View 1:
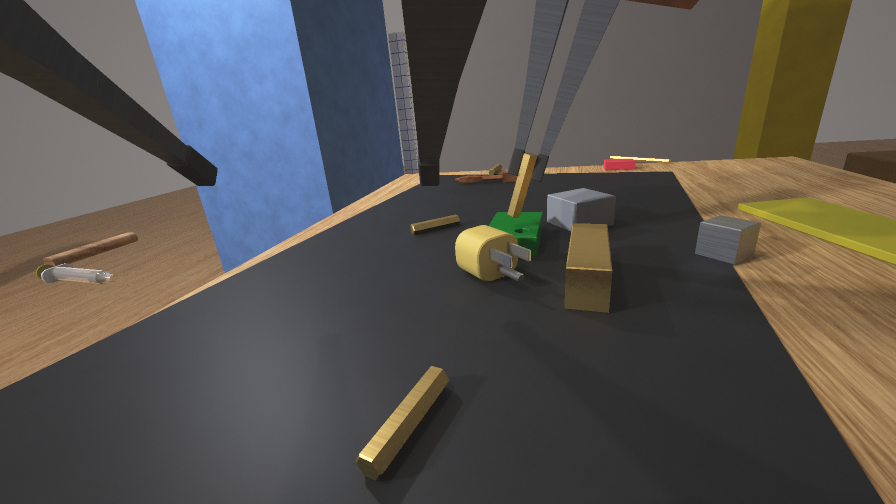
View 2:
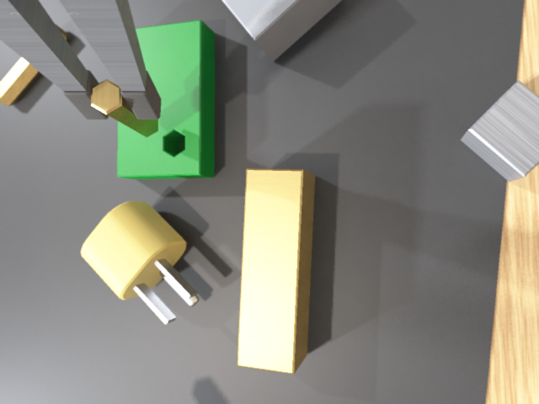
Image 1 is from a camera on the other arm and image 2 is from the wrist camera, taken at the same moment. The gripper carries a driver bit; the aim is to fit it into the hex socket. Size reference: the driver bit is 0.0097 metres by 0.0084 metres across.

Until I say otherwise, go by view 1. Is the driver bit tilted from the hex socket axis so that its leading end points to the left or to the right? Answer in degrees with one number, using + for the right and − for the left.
-16

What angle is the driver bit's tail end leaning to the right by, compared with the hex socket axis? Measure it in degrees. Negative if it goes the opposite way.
16

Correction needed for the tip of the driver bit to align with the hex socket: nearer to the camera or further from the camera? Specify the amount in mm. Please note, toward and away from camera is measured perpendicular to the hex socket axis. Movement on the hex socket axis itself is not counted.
6.4 mm nearer

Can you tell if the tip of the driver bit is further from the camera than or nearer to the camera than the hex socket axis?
further

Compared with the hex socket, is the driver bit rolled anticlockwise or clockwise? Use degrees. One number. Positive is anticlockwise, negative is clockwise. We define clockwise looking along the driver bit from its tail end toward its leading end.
0

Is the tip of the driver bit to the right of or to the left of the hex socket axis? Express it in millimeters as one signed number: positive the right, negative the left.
-5.3

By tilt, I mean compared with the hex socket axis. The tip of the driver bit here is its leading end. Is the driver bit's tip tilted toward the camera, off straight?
No.

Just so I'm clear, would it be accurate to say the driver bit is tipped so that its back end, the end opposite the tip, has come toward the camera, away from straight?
Yes
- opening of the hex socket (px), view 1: (521, 230)
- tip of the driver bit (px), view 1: (513, 215)
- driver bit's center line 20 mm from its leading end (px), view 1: (521, 187)
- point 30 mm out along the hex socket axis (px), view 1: (521, 186)
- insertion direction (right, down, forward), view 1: [0.09, 0.93, 0.37]
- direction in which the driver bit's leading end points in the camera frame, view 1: [-0.17, 0.87, 0.45]
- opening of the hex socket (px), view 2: (174, 143)
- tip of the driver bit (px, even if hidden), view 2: (147, 124)
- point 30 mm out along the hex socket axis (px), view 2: (128, 128)
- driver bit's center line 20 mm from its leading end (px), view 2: (130, 113)
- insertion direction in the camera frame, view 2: [0.28, 0.03, 0.96]
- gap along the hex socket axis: 8.9 mm
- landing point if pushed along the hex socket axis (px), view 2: (159, 129)
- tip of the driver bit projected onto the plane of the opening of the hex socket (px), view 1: (513, 227)
